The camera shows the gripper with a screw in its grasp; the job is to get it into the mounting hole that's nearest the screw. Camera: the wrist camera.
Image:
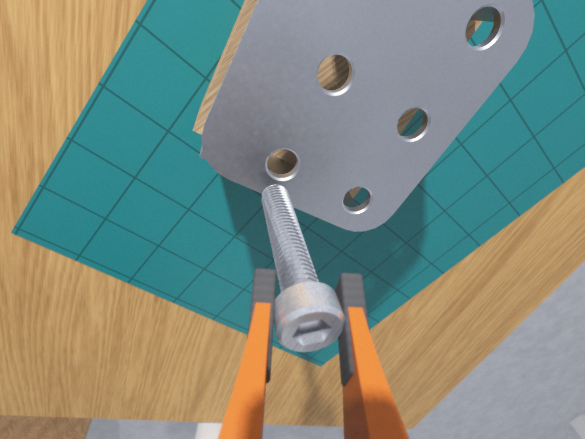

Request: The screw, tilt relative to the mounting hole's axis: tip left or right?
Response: left
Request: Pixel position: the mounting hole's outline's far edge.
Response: (286, 178)
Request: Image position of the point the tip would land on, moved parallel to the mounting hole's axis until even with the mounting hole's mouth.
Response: (273, 188)
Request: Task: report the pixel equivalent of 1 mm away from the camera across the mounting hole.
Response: 2.2
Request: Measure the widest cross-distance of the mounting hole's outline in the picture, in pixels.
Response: 31 px
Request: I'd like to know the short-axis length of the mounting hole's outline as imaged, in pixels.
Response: 29 px
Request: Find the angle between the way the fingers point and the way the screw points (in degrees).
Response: 18°
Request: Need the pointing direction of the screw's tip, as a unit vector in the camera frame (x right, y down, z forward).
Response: [-0.18, -0.57, 0.80]
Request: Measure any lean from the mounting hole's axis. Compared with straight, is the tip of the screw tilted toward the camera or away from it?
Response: The tip is tilted 2° toward the camera.
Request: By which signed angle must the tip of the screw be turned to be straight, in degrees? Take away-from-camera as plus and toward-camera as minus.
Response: +2°
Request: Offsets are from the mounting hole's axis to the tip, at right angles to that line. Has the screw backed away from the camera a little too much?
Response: Yes
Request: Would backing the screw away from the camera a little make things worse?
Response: Yes
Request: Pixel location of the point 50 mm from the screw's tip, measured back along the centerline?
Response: (297, 279)
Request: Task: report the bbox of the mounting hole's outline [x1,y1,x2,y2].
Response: [267, 150, 298, 179]
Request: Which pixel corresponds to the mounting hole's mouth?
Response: (282, 164)
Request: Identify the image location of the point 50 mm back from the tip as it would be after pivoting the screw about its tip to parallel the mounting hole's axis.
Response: (291, 276)
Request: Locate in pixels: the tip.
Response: (274, 196)
